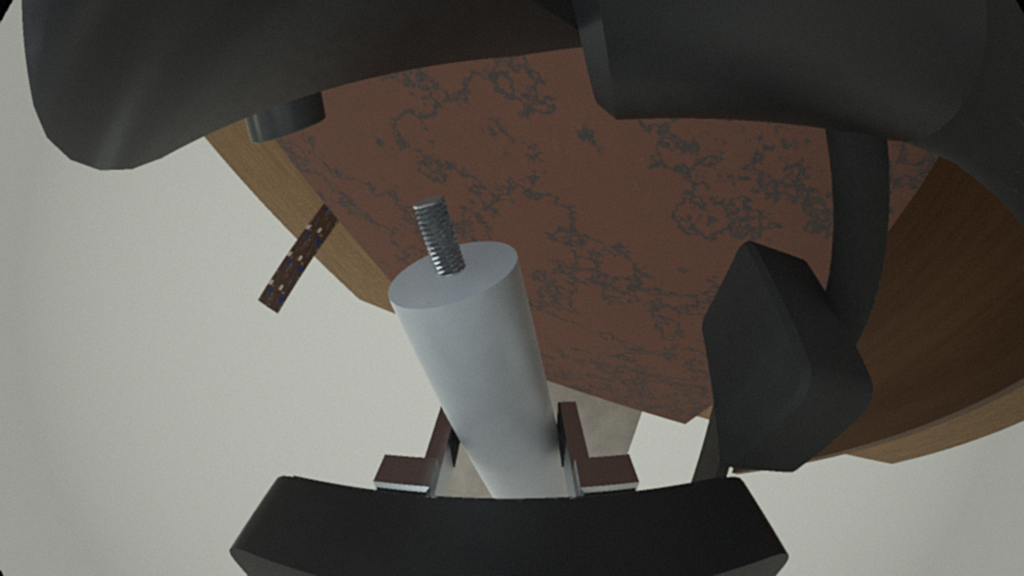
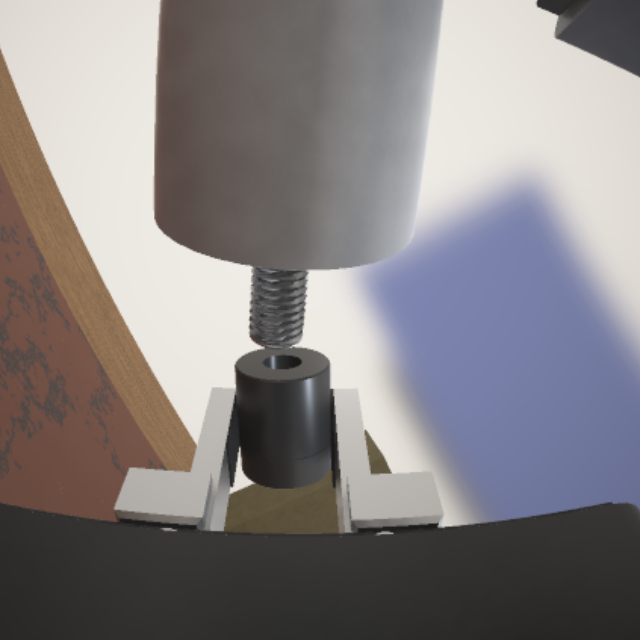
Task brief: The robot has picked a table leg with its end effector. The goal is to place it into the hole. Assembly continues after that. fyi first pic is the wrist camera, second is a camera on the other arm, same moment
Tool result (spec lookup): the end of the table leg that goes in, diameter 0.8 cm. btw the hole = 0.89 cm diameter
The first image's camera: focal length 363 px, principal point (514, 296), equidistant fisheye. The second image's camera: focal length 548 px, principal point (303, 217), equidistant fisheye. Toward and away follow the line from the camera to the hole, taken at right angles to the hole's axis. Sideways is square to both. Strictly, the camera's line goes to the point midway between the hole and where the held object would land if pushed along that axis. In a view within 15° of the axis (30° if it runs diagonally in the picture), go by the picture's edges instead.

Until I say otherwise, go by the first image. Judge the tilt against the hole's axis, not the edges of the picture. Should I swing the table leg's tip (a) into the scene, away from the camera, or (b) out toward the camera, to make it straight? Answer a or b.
b
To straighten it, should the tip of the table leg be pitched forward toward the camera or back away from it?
The tip should be pitched forward toward the camera.
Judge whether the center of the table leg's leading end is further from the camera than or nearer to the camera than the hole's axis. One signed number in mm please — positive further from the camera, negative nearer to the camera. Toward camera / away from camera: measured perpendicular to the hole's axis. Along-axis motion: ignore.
-27.6
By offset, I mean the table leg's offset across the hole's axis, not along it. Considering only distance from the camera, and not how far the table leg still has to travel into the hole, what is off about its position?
It is too close to the camera
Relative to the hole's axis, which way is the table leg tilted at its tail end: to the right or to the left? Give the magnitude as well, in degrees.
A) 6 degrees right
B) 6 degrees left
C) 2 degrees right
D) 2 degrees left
A
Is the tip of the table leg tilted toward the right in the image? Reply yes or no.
no
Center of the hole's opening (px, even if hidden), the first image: (288, 129)
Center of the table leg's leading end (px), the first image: (428, 200)
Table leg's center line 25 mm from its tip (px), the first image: (458, 292)
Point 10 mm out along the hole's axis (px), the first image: (296, 162)
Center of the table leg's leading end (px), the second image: (275, 335)
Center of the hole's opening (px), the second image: (282, 362)
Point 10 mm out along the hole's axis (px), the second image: (280, 320)
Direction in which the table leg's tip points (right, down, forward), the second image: [-0.08, 0.94, 0.34]
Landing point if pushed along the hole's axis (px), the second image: (280, 456)
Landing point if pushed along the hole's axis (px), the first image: (416, 114)
